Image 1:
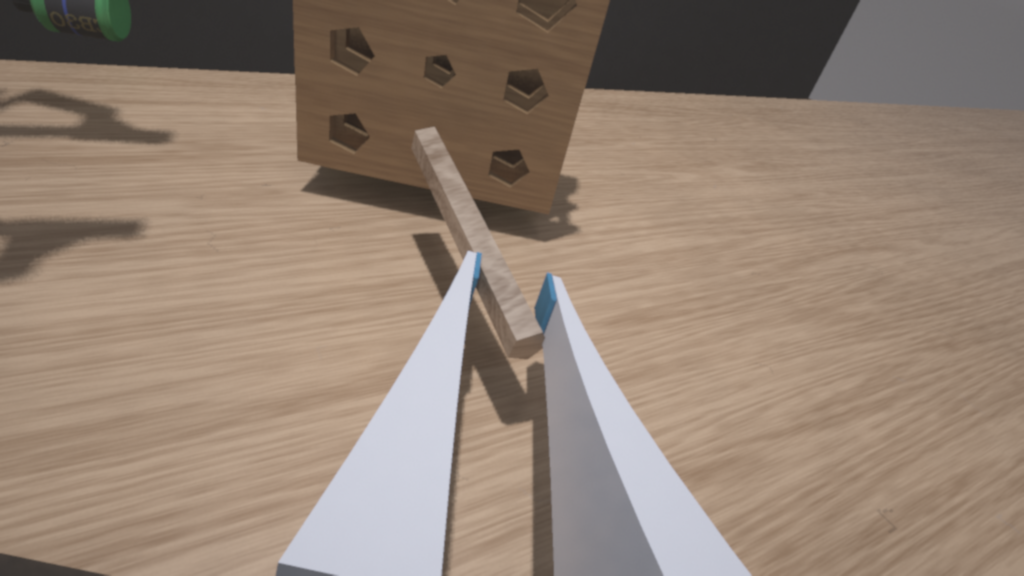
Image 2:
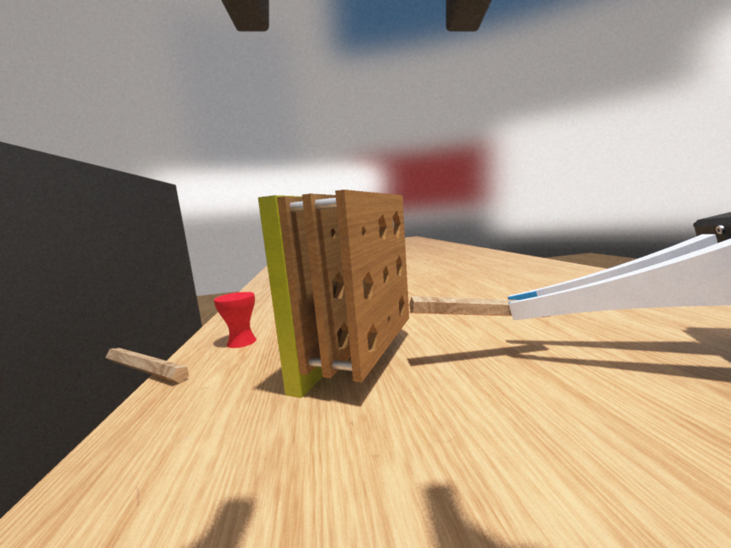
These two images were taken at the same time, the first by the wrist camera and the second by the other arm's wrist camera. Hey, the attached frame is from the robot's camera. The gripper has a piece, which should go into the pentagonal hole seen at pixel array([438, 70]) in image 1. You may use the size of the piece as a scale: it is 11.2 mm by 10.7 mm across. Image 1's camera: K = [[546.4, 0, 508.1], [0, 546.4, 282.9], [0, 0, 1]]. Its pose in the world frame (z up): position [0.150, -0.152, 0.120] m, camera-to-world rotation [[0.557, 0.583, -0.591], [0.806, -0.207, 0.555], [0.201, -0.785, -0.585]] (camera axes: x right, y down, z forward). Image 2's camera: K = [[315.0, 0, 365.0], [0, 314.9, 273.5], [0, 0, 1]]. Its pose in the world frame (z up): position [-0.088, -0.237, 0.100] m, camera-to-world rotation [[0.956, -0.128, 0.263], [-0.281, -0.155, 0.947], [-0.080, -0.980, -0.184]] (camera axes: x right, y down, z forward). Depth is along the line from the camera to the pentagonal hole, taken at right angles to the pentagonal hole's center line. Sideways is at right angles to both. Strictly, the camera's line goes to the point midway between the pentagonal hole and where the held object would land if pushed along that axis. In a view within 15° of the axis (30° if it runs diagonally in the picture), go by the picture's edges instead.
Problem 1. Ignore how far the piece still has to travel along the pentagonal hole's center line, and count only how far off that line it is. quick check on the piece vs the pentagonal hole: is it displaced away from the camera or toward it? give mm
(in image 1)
away from the camera, 19 mm
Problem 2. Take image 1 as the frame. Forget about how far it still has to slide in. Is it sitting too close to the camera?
No
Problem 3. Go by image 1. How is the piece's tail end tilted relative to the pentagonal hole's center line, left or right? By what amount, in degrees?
Right, 29 degrees
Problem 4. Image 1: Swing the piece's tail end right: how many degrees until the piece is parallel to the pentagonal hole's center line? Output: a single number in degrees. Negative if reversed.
-29
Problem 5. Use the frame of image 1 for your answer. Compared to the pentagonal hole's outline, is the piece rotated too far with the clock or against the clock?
with
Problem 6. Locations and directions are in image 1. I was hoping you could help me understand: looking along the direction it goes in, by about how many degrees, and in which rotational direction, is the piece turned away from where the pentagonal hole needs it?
5° clockwise
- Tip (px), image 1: (426, 140)
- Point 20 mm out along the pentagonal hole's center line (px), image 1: (428, 87)
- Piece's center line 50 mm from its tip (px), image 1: (472, 234)
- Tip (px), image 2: (411, 305)
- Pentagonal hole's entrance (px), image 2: (385, 275)
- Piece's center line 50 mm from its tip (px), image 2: (486, 307)
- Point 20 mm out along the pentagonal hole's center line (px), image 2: (416, 274)
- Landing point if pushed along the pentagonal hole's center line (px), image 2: (388, 304)
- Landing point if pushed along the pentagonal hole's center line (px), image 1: (433, 124)
